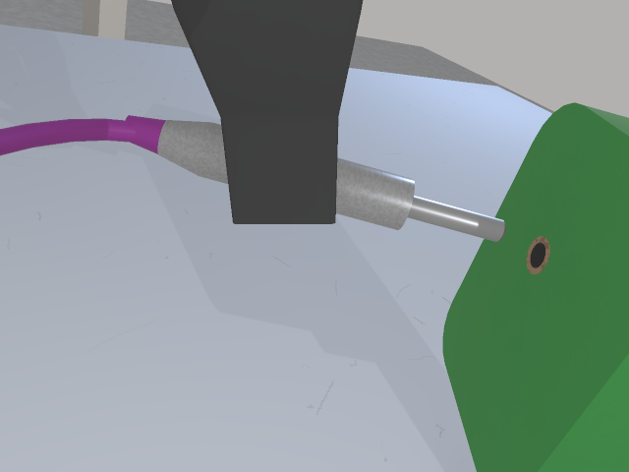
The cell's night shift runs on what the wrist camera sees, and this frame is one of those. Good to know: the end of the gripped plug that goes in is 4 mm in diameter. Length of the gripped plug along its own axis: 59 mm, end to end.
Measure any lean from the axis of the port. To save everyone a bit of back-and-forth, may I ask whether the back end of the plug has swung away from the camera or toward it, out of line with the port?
Away
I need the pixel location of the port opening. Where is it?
(537, 255)
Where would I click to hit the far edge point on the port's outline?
(531, 253)
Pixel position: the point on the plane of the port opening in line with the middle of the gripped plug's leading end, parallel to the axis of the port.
(545, 242)
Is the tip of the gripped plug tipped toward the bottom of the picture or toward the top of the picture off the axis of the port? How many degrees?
2° down
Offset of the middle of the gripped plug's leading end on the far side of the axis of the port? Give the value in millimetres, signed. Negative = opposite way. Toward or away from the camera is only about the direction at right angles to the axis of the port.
-1.1
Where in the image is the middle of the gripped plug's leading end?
(502, 231)
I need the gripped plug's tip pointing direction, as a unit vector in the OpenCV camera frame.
[0.96, 0.26, 0.10]
